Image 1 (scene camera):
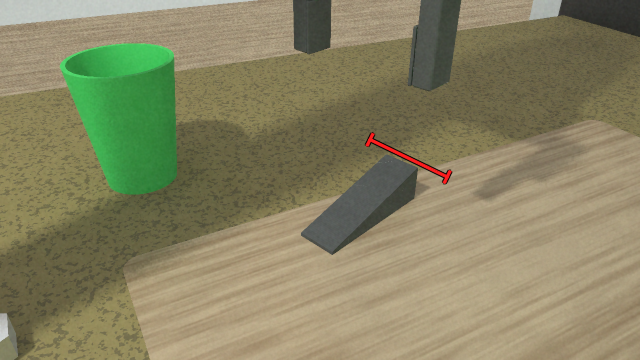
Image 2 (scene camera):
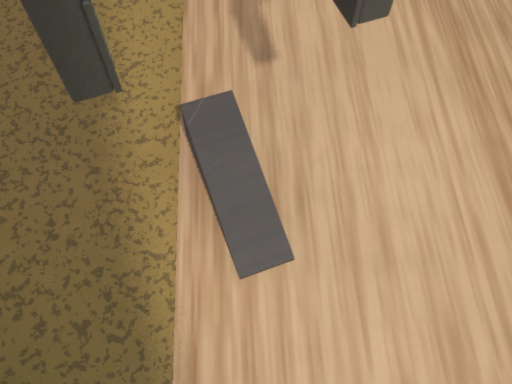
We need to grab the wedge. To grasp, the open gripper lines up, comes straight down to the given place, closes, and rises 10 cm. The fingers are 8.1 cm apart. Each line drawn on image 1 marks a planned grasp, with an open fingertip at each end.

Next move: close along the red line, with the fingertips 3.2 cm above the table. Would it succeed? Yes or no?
No
